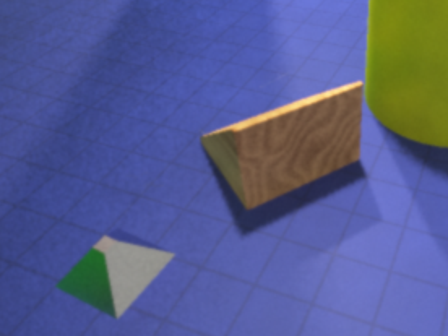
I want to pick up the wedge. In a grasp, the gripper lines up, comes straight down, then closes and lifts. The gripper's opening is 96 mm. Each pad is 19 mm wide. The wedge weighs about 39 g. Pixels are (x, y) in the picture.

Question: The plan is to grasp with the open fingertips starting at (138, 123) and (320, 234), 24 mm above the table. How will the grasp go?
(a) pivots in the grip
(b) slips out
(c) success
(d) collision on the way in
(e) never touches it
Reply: b
